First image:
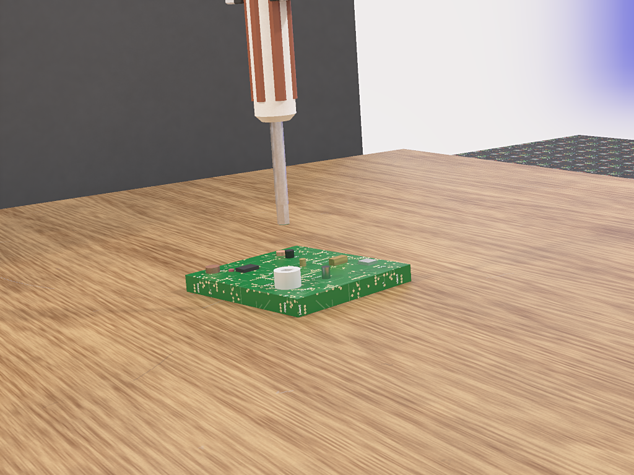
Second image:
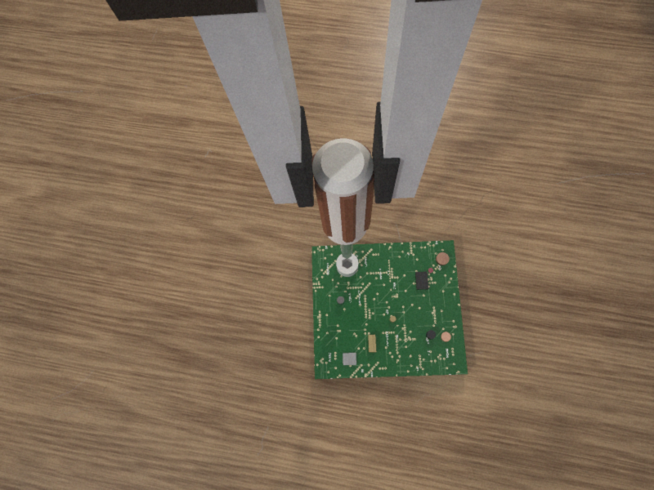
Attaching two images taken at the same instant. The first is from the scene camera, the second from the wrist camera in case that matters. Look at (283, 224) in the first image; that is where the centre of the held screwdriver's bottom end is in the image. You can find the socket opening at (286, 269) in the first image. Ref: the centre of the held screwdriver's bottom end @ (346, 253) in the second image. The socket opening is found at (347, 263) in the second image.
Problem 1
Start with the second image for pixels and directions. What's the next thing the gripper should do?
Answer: It's lined up and straight, so slide it straight in.
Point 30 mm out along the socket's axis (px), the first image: (282, 209)
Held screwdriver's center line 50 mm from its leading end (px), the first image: (276, 121)
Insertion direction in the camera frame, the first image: [0.07, 0.98, 0.21]
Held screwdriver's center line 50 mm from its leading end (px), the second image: (345, 225)
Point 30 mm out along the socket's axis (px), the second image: (346, 250)
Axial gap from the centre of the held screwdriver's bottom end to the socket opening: 22.7 mm
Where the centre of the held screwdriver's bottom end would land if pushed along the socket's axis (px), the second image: (347, 263)
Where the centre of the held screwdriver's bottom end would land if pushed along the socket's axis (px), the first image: (286, 269)
